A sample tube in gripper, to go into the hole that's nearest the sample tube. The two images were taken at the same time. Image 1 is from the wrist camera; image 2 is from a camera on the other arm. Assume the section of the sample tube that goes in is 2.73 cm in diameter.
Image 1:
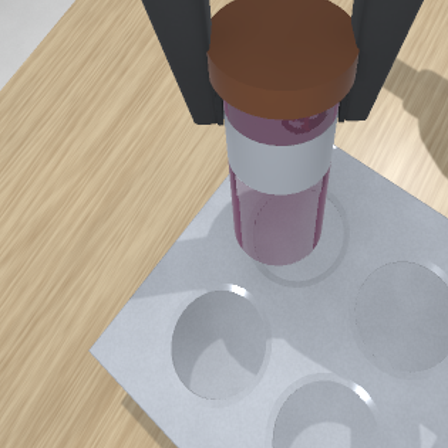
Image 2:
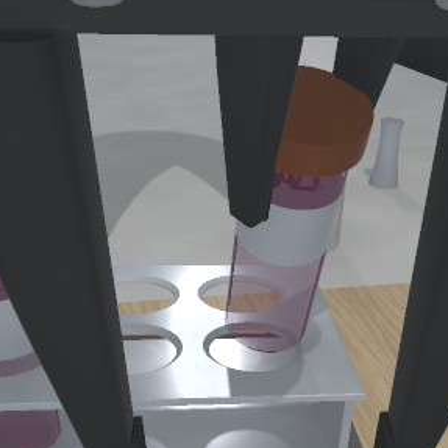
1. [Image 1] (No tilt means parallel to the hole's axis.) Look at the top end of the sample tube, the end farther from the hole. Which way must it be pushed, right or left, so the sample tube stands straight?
Left
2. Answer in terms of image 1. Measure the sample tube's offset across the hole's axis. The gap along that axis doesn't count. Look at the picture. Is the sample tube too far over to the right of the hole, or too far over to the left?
left
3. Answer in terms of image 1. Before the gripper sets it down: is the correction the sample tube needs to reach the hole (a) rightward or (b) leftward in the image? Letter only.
a
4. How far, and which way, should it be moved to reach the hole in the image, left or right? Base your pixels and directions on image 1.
5.0 mm right
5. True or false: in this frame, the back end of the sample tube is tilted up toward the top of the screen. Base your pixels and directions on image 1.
True
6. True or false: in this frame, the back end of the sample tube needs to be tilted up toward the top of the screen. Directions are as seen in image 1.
False
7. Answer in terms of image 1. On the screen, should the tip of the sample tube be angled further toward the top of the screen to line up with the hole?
Yes
